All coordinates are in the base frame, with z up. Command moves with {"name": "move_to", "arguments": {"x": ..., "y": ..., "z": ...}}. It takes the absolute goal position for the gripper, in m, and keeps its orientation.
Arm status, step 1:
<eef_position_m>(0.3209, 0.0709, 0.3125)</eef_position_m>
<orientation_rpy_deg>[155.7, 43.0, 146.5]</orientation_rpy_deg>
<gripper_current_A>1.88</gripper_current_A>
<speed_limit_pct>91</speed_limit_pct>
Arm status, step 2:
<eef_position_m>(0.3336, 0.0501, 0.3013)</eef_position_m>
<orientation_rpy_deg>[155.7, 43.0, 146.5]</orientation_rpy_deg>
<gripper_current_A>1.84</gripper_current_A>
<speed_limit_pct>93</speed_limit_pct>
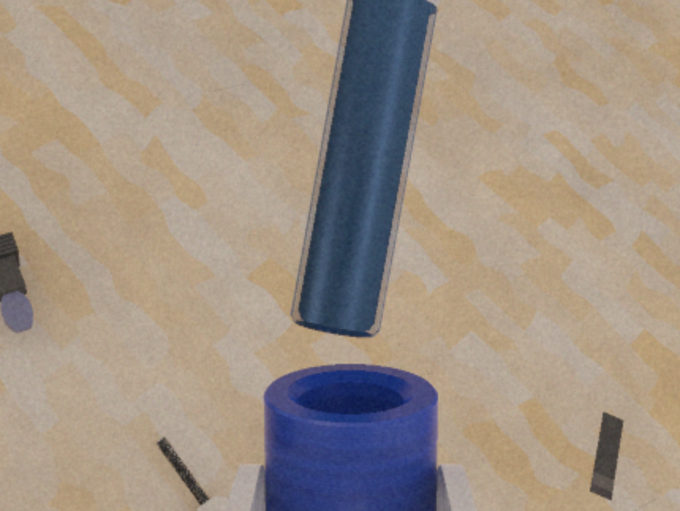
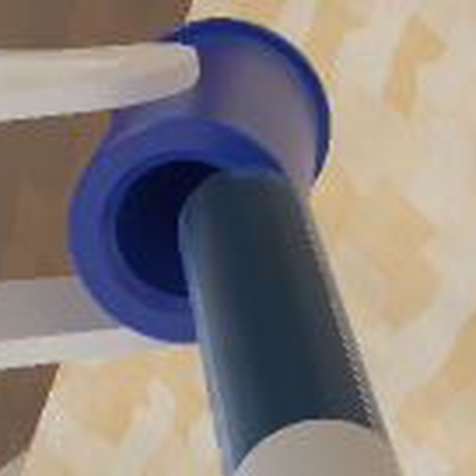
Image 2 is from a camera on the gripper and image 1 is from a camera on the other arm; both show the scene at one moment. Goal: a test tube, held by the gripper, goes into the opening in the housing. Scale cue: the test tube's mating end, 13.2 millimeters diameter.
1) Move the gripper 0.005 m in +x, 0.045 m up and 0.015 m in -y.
{"name": "move_to", "arguments": {"x": 0.3386, "y": 0.0351, "z": 0.3463}}
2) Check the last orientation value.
[155.7, 43.0, 146.5]
